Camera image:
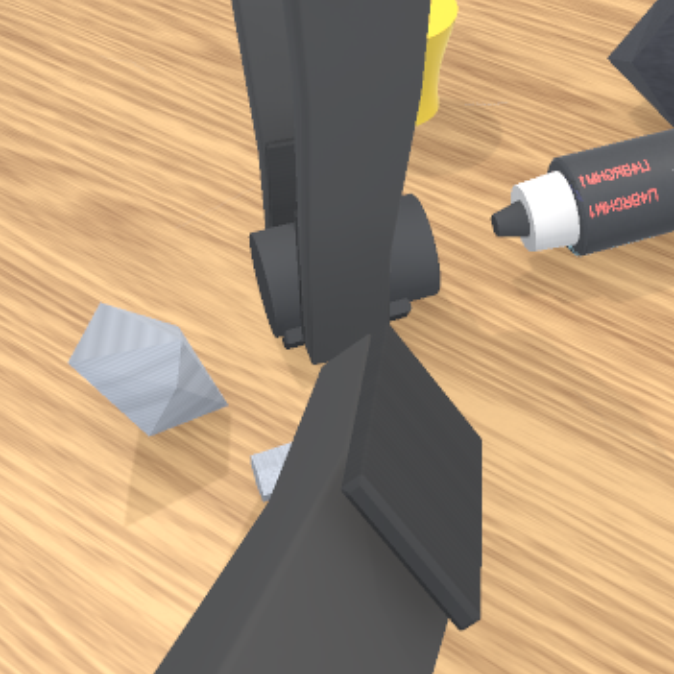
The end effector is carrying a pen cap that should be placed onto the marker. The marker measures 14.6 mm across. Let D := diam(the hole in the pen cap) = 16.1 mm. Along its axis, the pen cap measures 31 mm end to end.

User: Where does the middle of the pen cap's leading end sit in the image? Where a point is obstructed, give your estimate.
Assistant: (424, 243)
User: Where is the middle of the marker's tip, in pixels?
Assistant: (494, 225)
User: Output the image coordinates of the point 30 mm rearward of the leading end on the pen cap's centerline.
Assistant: (266, 284)
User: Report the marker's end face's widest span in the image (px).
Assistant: 23 px
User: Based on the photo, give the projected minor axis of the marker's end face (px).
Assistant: 6 px
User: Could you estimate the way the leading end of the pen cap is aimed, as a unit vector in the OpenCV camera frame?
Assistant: [0.93, -0.23, 0.29]
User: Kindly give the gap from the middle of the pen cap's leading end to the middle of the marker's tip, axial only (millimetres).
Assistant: 13.9 mm
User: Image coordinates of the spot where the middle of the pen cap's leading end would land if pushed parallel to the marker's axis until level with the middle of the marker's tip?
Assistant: (494, 225)
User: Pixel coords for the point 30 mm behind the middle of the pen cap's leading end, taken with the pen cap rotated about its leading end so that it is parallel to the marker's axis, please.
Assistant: (266, 284)
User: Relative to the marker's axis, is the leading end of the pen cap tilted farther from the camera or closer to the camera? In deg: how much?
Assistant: 0 degrees
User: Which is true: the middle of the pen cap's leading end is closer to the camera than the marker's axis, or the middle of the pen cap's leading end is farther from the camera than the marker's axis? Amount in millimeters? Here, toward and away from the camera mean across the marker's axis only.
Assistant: Farther, 0.6 mm
